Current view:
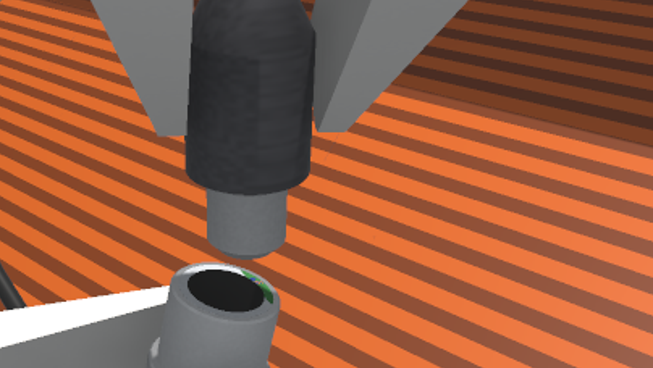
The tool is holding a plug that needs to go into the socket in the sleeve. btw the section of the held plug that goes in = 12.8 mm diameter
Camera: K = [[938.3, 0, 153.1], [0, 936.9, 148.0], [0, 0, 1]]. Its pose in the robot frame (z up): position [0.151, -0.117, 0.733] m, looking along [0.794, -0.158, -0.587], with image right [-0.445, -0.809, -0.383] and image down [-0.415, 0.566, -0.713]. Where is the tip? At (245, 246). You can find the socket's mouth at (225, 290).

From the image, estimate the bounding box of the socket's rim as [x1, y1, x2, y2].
[187, 269, 264, 312]

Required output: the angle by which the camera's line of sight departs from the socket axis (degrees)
59 degrees

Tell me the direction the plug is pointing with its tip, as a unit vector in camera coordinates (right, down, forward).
[0.02, 0.92, 0.39]

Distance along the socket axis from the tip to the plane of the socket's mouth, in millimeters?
11.3 mm

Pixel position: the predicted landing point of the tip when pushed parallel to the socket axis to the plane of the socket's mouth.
(233, 304)

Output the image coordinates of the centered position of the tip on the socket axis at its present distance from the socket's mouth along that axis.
(238, 232)

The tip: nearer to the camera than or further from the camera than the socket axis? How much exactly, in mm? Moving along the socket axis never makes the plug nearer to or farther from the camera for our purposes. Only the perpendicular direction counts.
nearer, 4.0 mm

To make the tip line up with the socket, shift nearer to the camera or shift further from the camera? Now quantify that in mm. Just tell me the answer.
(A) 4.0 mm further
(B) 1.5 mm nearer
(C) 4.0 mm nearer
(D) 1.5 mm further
A

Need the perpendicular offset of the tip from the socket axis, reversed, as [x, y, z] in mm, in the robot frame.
[4.2, -0.9, -0.6]

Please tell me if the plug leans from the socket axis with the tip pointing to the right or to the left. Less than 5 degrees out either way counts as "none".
right

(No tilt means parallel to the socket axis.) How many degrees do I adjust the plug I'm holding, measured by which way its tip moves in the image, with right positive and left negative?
-10°

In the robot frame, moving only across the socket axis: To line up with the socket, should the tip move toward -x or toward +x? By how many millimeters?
+x, 4.2 mm

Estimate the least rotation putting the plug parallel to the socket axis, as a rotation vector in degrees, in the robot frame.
[9, -4, -3]

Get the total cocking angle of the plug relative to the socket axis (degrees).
10 degrees
